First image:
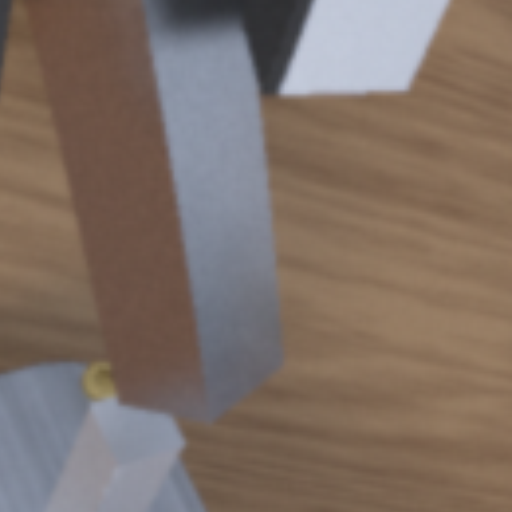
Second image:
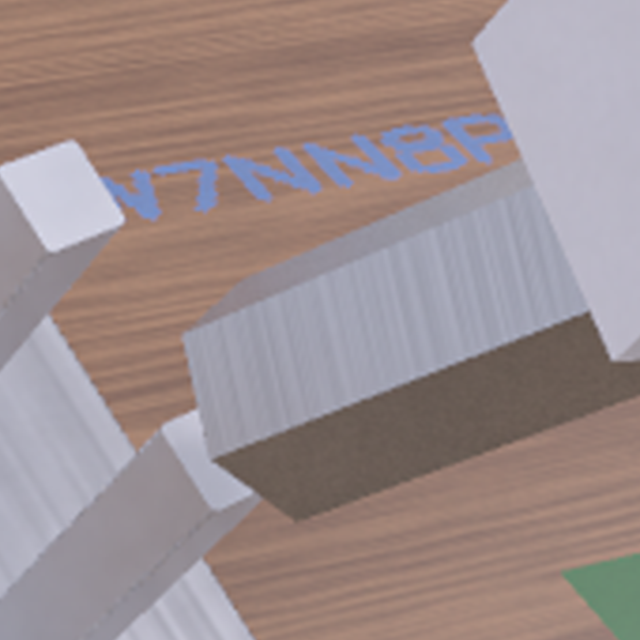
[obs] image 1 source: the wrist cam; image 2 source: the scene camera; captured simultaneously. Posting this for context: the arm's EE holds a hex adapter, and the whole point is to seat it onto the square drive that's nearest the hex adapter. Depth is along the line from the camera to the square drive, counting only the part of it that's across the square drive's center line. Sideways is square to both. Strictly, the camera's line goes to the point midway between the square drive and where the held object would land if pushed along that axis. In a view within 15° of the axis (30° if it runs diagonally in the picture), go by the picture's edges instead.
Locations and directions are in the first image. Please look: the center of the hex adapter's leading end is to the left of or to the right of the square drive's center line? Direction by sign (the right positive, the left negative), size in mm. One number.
1.4
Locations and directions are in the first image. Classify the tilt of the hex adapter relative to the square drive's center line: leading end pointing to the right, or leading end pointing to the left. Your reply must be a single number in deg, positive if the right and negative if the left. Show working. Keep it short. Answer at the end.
Leading end at (192, 352)
30 mm back along its center line: (142, 53)
If it were straight, that would be at (314, 86)
The difference has a component of 172.3 px to the left
At about 15.62 px/mm, that's 172.3 / 15.62 = 11.0 mm
Its tail end leans asin(11.0 / 30) = 22° that way, so its leading end points to the right
=> 22
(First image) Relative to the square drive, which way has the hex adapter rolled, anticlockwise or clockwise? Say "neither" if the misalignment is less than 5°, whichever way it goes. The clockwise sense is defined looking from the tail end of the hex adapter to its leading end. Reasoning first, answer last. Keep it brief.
Across its leading end, its midline runs from (111, 370) to (273, 332)
Matched to the square drive, that would run from (118, 386) to (264, 317)
So it's rolled about 16° clockwise
=> clockwise
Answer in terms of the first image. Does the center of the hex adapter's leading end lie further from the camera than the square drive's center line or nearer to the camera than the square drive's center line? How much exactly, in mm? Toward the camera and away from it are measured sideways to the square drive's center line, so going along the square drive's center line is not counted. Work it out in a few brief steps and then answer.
The first image: leading end at (192, 352), square drive at (137, 424)
The second image: leading end at (265, 401), square drive at (224, 451)
Let g be the gap along the axis, d the offset away from the first image's camera, and s the offset to the right in the first image
s ≈ 1.4 mm
In the first image it looks 7.0 mm out along the axis: 0.55 g + 0.84 d - 0.01 s = 7.0
In the second image it looks 3.8 mm out along the axis: 0.6 g - 0.71 d - 0.36 s = 3.8
Solving: g = 9.6 mm, d = 2.1 mm
=> 2.1 mm further
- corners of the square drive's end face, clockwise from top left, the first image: (89, 403), (155, 384), (186, 445), (118, 466)
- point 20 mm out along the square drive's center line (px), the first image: (203, 286)
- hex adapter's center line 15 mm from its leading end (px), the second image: (461, 323)
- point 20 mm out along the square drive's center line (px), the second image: (373, 302)
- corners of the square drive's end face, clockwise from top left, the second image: (158, 426), (235, 391), (289, 476), (213, 513)
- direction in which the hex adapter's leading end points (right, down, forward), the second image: [-0.79, 0.26, 0.55]
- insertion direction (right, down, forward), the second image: [-0.51, 0.39, 0.77]
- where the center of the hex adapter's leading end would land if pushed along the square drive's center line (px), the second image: (197, 470)
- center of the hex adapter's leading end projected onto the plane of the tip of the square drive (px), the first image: (162, 413)
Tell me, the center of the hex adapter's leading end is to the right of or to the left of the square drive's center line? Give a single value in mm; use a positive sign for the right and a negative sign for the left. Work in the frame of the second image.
-0.4
